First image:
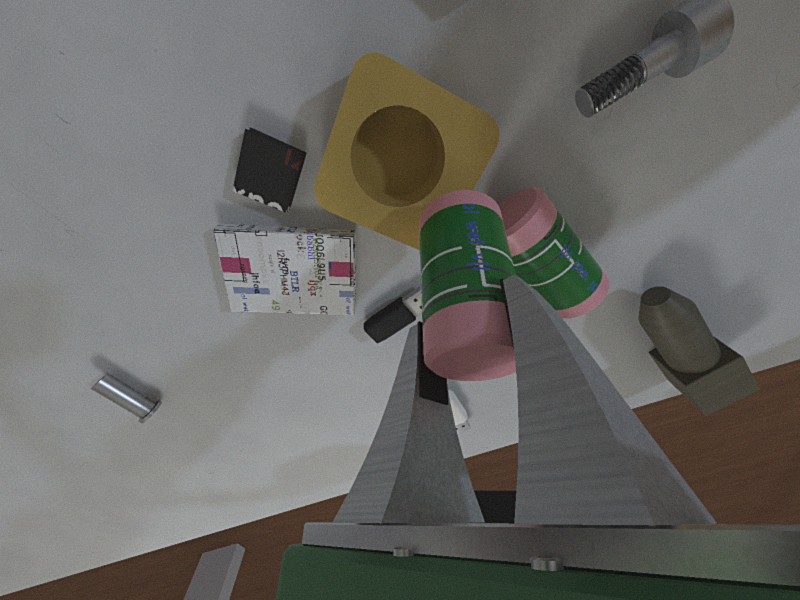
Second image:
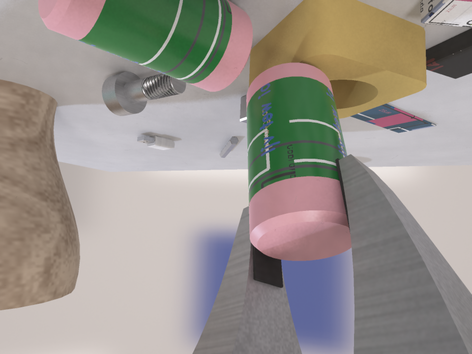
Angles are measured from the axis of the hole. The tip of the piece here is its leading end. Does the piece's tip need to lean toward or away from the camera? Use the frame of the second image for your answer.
It needs to lean toward the camera.
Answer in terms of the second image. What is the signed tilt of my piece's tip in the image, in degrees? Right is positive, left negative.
-8°
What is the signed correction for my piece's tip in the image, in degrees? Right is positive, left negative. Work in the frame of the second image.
8°
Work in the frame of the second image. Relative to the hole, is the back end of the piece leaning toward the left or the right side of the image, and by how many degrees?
Toward the right side, 8 degrees
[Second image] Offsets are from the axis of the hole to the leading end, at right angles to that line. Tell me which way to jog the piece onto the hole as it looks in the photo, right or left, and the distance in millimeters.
Right, 18.3 millimeters
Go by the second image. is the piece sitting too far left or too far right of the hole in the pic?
too far left
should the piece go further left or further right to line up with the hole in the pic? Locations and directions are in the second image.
further right
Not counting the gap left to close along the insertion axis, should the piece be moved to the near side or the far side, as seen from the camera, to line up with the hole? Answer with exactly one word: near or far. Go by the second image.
far
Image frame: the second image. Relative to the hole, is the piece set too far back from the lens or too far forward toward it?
Too far forward toward the lens, 25.5 mm.
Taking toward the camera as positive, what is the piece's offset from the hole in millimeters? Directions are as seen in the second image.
25.5 mm
